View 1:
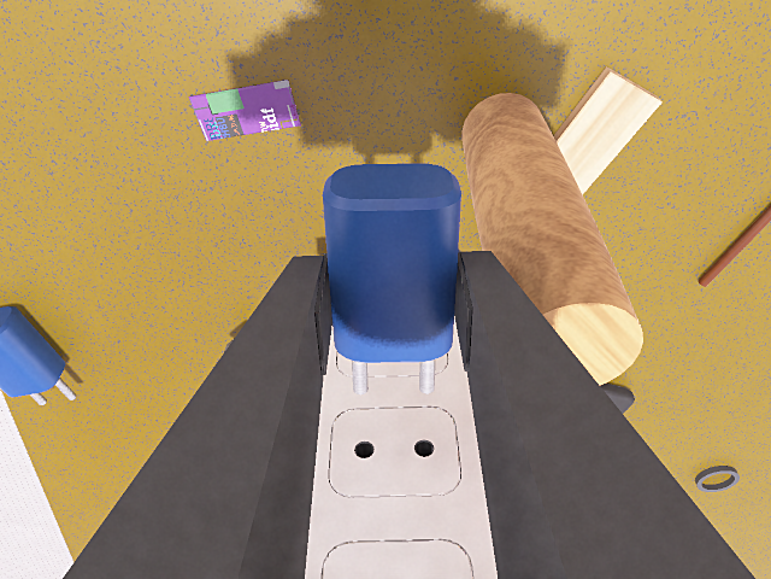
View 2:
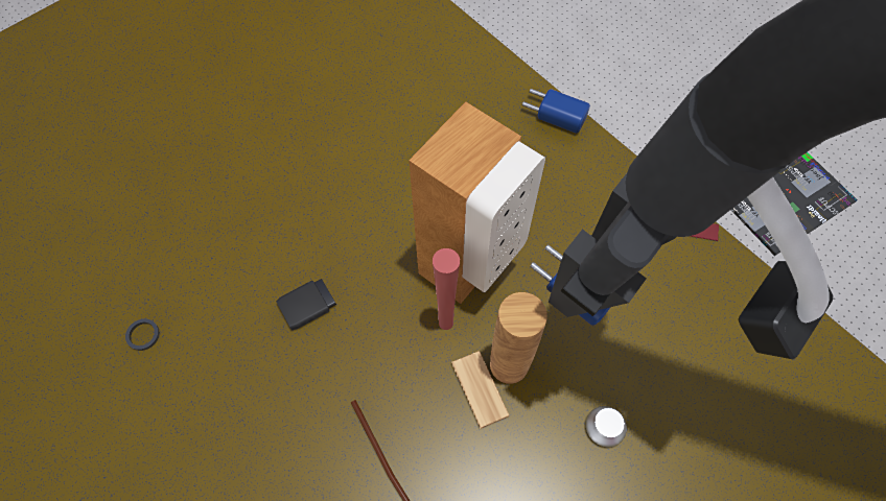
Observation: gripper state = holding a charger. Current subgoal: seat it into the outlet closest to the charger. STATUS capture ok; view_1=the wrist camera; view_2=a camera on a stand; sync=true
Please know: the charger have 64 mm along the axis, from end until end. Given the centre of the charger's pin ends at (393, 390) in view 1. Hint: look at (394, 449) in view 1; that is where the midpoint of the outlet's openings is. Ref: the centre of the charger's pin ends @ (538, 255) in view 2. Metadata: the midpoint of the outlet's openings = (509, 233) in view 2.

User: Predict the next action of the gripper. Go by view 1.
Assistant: Swing the charger's tail end 9° toward the camera, pivoting on its tip. Move the charger 1 mm toward the camera. Then guide it straight in.

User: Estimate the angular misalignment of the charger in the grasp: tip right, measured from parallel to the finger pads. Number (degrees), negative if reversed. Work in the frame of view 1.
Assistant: -1

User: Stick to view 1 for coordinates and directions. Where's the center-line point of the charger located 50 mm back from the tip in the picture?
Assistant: (392, 236)

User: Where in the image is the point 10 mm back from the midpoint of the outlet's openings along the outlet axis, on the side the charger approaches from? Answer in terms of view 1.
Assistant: (393, 430)

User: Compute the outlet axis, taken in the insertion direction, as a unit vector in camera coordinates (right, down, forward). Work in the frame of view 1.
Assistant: [0.03, 0.75, 0.67]

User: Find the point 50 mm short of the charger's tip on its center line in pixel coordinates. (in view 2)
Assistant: (591, 297)

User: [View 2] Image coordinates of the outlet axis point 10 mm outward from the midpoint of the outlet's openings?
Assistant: (520, 241)

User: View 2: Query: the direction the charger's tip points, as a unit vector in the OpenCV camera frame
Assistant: [-0.77, -0.62, 0.15]

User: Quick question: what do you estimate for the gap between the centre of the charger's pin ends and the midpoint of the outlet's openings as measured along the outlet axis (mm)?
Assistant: 28 mm

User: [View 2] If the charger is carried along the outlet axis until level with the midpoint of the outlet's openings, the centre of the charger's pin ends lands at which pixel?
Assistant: (508, 235)

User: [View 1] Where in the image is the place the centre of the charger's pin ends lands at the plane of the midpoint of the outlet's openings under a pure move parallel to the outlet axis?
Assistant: (395, 445)

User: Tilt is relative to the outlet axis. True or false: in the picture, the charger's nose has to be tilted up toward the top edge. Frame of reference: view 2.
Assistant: False

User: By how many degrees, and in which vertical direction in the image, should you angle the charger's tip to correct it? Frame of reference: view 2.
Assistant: 4° down
